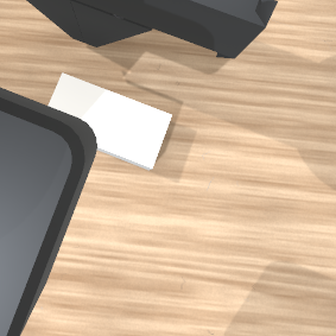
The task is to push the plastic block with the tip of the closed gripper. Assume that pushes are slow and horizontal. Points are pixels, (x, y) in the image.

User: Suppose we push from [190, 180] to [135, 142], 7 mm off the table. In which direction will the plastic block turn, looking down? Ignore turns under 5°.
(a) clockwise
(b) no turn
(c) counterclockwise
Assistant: b
